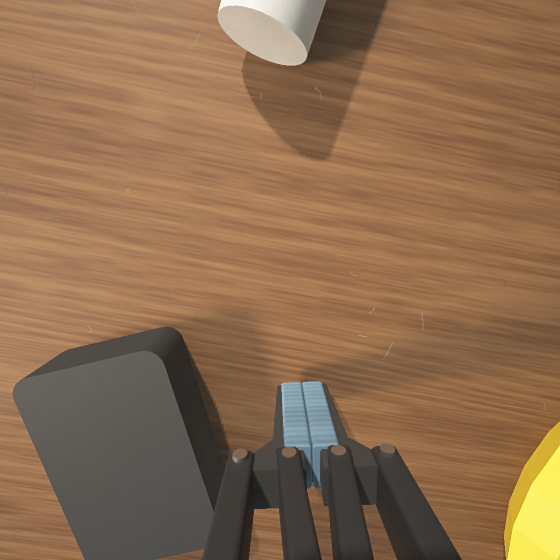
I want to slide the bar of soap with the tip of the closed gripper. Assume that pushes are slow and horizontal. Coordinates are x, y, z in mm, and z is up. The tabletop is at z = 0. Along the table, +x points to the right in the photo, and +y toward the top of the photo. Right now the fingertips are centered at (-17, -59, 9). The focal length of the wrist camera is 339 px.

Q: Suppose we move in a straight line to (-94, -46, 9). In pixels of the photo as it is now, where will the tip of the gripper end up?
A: (126, 373)

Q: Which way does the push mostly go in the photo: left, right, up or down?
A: left

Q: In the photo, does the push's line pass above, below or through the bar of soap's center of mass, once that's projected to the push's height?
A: Above it

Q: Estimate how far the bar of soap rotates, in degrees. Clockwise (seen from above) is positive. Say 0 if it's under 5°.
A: -37

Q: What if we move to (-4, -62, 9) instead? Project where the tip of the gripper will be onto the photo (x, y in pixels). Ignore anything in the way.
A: (330, 404)
